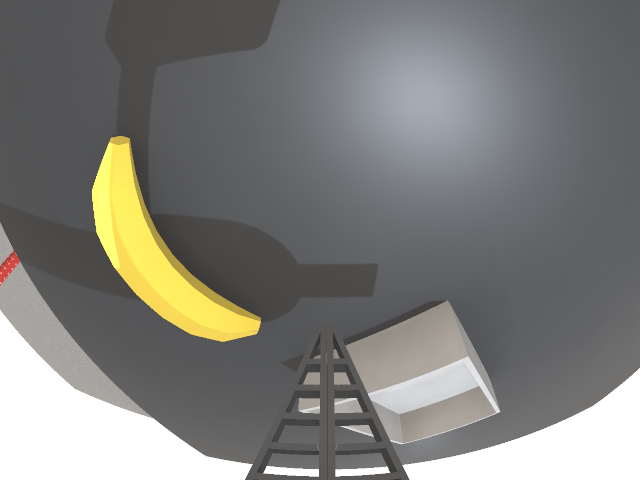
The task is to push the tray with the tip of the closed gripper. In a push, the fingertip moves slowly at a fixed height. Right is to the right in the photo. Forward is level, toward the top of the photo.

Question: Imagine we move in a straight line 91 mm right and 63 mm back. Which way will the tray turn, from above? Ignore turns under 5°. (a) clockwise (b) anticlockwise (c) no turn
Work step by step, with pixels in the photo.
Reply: The push goes from (326, 329) to (455, 374).
In the photo, it goes mostly right.
The center of mass is at (418, 389). Projected to the push's height, it's at (421, 406).
The push's line passes above the center of mass.
Pushing right, above the center of mass, turns it clockwise.
Answer: a

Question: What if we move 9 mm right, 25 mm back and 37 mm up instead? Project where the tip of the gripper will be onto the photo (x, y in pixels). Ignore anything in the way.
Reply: (346, 420)

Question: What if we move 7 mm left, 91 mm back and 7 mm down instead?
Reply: (314, 390)
